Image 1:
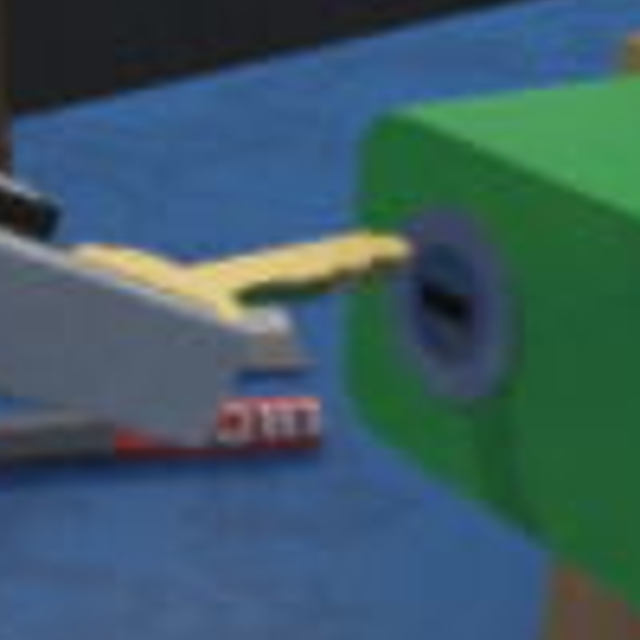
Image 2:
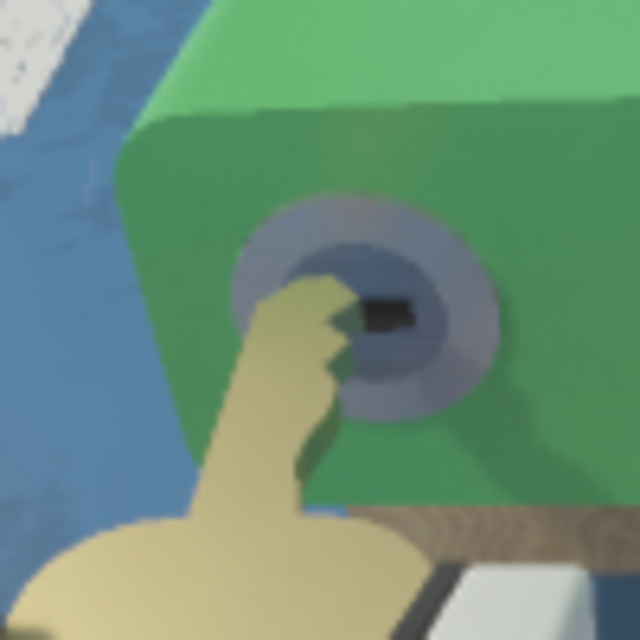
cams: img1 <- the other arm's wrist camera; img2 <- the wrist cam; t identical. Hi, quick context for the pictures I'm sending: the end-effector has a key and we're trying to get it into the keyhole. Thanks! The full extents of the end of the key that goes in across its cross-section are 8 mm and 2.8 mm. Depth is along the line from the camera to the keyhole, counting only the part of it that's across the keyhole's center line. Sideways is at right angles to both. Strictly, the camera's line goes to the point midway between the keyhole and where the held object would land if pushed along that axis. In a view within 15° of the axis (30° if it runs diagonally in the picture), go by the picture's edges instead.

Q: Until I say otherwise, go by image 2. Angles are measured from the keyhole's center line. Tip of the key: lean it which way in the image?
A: Right
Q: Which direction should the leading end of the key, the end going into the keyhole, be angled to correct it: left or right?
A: right
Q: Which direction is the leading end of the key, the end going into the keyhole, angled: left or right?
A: left
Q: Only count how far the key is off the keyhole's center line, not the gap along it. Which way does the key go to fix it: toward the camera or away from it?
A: Away from the camera, 5.7 mm.
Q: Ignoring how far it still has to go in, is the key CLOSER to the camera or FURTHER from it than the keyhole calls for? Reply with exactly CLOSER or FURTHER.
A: CLOSER
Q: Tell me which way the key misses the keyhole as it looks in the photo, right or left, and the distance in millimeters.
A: Left, 3.8 millimeters
